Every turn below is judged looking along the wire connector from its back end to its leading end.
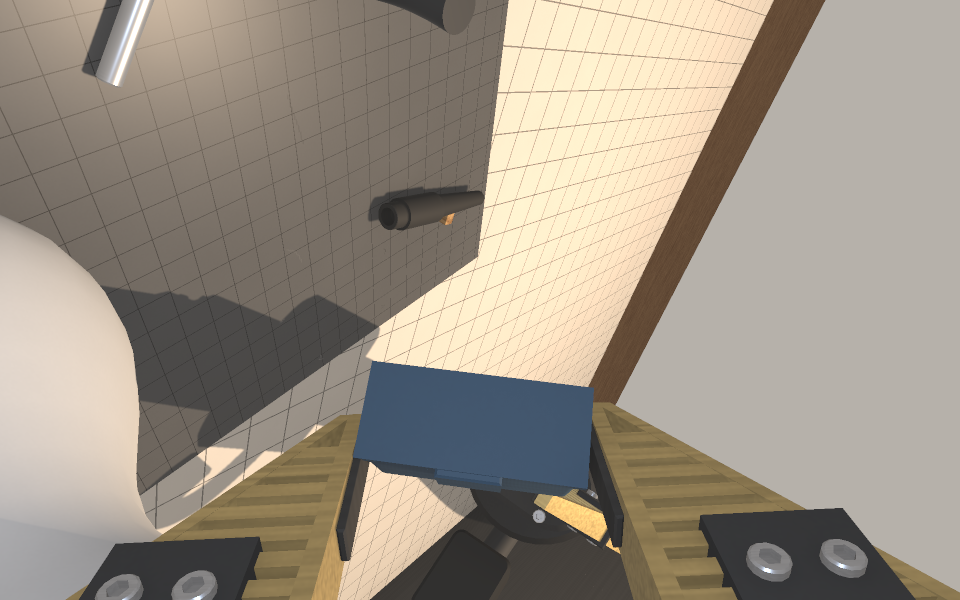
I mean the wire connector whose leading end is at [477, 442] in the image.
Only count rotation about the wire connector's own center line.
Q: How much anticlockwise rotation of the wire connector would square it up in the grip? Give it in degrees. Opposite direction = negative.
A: +10.2

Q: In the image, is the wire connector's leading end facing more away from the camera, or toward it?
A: Away
